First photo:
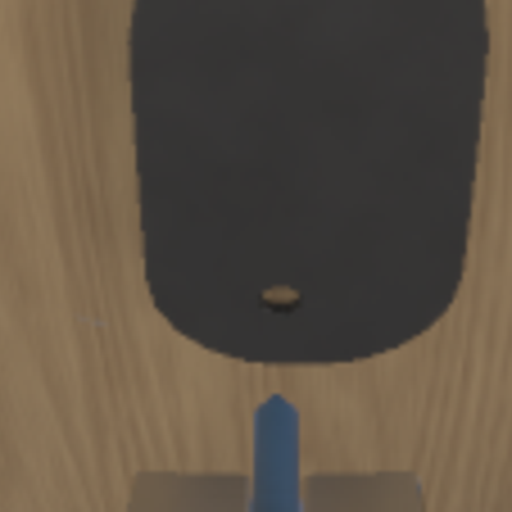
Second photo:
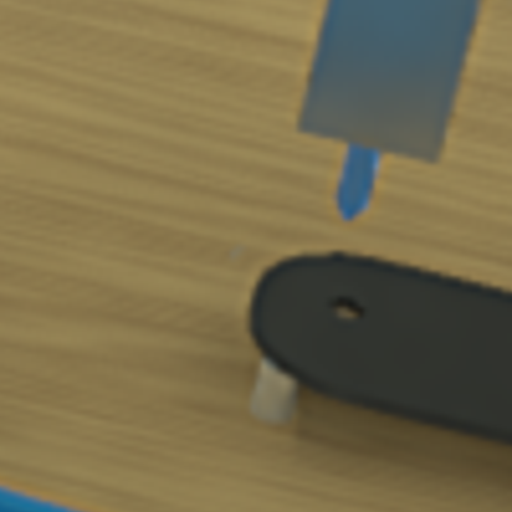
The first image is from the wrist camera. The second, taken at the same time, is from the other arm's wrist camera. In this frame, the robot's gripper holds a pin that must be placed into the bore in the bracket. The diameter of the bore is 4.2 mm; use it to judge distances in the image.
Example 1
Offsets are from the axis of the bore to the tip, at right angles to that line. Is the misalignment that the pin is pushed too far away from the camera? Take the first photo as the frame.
Yes

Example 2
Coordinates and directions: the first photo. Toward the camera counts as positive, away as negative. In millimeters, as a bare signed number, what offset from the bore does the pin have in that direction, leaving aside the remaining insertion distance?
-2.6

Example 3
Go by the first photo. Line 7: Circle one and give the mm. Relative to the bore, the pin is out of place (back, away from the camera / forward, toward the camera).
Back, away from the camera, 2.6 mm
